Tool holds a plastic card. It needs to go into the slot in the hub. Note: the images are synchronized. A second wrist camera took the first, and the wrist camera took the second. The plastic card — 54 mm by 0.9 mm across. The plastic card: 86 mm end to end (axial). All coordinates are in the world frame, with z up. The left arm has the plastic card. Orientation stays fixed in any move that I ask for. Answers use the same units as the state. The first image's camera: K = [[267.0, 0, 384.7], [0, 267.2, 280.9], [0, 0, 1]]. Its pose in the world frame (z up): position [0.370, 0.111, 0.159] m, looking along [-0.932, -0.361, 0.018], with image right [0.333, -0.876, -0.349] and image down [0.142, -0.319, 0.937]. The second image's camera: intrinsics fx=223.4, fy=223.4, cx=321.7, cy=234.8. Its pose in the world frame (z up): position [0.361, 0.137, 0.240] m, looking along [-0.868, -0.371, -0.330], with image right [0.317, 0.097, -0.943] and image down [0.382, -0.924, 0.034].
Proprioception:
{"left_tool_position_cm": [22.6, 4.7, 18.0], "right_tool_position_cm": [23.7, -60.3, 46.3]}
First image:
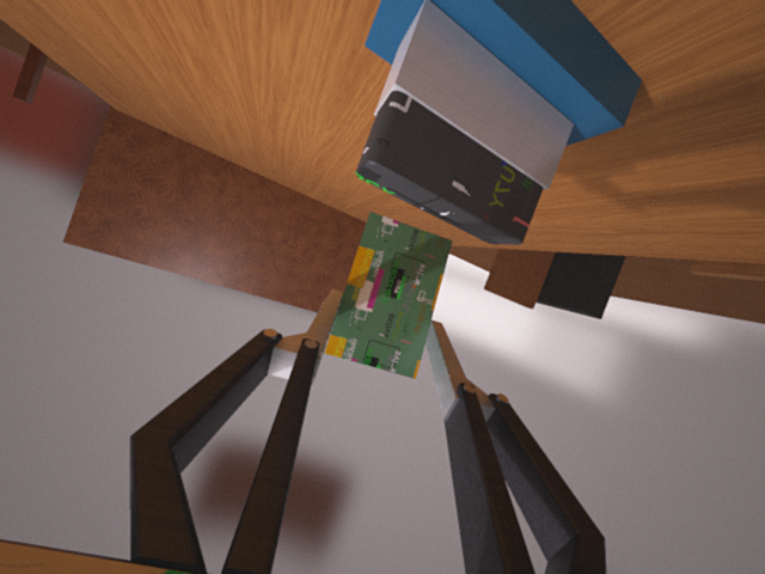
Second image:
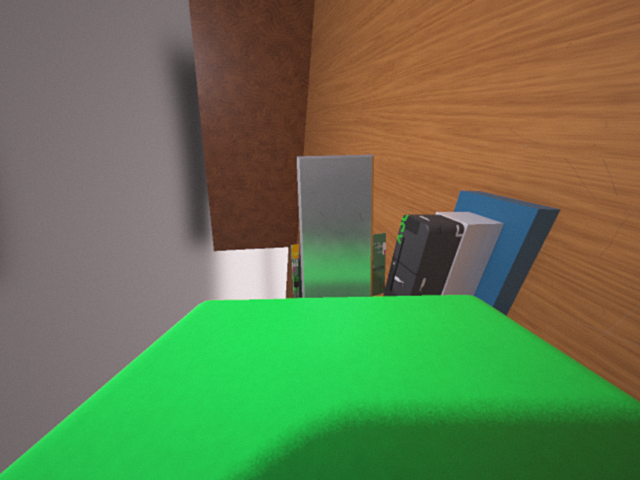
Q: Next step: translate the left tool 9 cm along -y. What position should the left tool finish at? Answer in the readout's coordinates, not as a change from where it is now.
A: [22.6, -4.3, 18.0]
